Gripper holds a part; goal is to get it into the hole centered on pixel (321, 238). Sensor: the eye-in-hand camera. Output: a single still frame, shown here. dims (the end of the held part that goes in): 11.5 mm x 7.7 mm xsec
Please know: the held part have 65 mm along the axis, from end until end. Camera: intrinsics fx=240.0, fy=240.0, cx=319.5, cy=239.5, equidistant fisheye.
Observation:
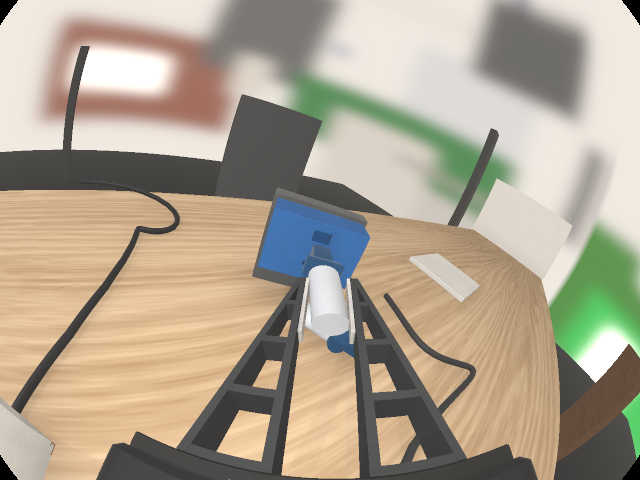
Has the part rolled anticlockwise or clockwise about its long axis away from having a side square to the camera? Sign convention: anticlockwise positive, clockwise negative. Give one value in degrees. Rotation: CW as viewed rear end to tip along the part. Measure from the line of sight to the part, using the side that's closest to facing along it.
-27
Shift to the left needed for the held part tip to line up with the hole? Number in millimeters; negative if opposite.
-2.5
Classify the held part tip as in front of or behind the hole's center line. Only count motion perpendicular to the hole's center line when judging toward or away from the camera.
behind
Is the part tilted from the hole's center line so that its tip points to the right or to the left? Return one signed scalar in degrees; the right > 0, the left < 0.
0
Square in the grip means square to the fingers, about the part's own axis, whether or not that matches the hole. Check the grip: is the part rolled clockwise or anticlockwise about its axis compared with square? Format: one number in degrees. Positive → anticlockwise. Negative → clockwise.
-20
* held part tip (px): (320, 251)
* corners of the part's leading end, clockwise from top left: (314, 244), (329, 248), (325, 257), (310, 253)
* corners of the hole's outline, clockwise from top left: (315, 230), (332, 235), (328, 245), (311, 240)
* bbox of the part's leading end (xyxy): [310, 244, 329, 257]
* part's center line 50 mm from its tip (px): (327, 302)
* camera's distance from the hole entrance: 15.7 cm
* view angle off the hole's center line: 27°
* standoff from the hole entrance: 3.9 mm
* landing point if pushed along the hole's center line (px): (319, 248)
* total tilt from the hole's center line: 0°
